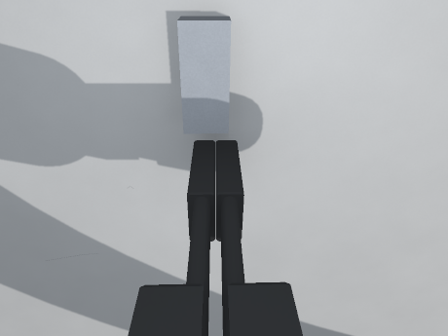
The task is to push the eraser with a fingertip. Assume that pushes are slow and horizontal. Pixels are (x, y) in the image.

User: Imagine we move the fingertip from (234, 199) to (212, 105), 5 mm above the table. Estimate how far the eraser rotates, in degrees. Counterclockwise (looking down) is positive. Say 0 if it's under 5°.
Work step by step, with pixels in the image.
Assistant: In the image, it goes mostly up.
The center of mass is at (205, 77).
The push's line passes through the center of mass.
Pushing up, through the center of mass, slides it with almost no turn.
Answer: 0
